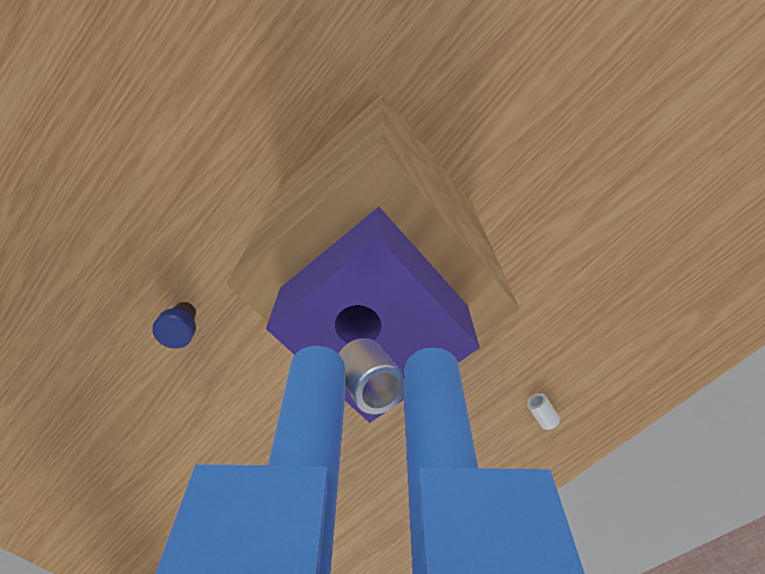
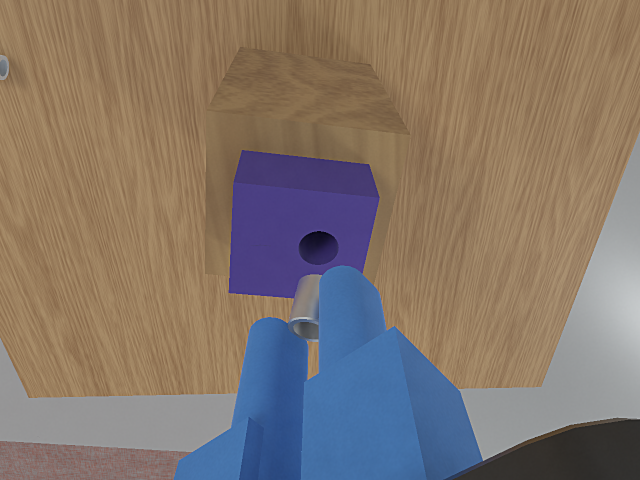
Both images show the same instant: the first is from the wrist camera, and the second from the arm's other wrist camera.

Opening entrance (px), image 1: (358, 325)
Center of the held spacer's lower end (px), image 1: (360, 361)
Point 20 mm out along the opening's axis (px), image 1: (355, 364)
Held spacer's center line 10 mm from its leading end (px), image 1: (373, 380)
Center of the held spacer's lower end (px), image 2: (319, 287)
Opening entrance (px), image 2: (318, 248)
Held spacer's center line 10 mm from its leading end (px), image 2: (313, 315)
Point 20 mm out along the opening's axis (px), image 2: (320, 284)
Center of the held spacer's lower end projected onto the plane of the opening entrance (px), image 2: (317, 251)
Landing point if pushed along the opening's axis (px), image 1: (362, 323)
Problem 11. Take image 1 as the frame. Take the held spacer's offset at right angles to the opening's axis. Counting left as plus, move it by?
1.2 mm
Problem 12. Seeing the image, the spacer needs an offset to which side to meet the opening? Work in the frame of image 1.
The left
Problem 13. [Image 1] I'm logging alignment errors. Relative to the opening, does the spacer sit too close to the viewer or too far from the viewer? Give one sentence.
It sits too close to the viewer.
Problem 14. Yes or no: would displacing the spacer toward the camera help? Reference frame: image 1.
No
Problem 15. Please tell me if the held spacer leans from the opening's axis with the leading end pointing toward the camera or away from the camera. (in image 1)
Away
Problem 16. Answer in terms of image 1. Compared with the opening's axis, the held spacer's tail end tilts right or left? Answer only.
Right
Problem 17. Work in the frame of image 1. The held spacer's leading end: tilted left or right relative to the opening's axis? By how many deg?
21° left
